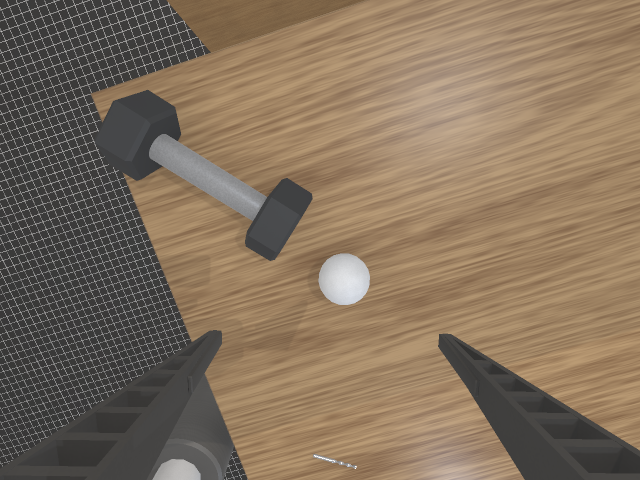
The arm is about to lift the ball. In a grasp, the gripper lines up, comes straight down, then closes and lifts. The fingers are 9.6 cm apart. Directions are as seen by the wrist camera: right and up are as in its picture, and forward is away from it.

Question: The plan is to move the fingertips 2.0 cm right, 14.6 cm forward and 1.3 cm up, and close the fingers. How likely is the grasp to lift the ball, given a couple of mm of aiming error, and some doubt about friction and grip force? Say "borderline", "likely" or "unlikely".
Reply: borderline

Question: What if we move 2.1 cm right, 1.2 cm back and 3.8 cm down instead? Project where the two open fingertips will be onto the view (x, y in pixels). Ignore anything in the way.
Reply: (264, 439) and (499, 442)

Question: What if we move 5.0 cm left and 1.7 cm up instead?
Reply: (109, 297) and (325, 301)

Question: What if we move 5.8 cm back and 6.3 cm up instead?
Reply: (157, 165) and (516, 171)

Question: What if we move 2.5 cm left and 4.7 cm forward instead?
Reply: (204, 313) and (367, 315)
